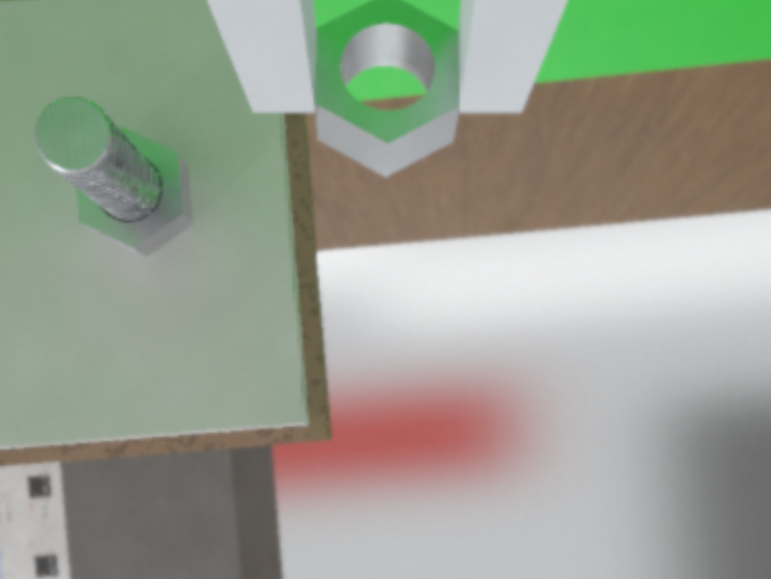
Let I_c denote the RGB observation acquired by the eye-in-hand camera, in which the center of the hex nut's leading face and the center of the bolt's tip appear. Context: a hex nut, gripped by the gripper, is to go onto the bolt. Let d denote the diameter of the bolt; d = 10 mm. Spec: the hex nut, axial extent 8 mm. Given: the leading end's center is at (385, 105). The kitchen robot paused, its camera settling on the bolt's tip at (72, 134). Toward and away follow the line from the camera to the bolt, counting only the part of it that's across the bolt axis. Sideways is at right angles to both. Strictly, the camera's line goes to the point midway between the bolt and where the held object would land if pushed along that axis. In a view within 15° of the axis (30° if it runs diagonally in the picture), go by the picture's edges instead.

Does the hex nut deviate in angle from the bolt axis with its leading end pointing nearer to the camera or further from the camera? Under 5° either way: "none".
Nearer
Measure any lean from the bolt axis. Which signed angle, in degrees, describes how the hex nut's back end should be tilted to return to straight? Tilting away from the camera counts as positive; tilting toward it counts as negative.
-9.6°
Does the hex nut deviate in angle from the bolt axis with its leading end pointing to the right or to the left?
Left
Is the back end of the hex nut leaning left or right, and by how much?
Right, 7.2°
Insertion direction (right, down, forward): [0.00, -0.02, 1.00]
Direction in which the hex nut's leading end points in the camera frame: [-0.03, 0.18, 0.98]
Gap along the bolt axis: 6.6 mm
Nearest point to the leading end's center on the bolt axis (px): (55, 118)
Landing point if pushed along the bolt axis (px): (385, 122)
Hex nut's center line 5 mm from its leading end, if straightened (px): (385, 92)
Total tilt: 12.0°
